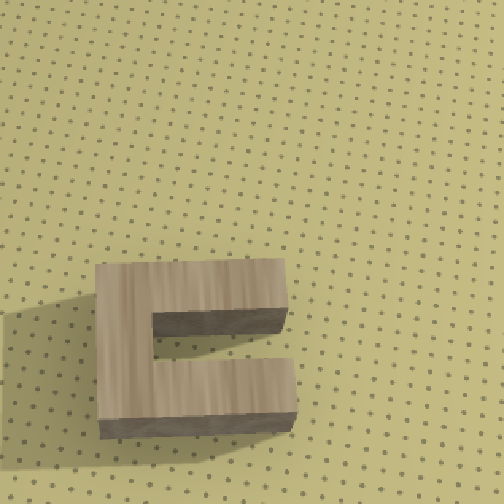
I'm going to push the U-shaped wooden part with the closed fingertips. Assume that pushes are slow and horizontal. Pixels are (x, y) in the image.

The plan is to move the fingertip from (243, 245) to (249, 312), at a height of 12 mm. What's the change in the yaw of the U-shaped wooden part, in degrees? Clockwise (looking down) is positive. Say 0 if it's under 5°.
22
